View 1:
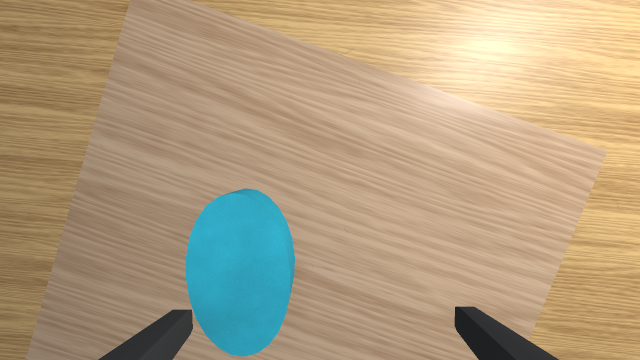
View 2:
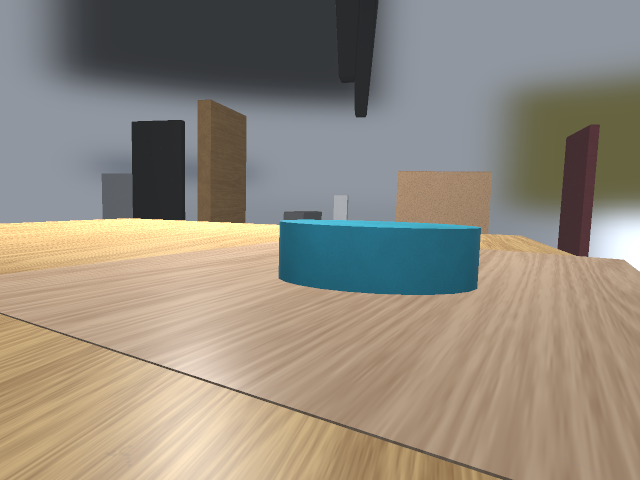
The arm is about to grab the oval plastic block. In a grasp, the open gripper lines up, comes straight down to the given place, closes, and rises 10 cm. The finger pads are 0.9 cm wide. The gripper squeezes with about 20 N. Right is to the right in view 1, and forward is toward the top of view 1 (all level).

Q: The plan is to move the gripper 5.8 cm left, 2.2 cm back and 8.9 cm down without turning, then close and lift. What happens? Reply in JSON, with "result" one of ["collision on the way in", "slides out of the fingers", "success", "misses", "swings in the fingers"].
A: {"result": "success"}

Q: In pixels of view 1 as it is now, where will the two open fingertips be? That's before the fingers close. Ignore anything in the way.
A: (172, 273) and (305, 272)
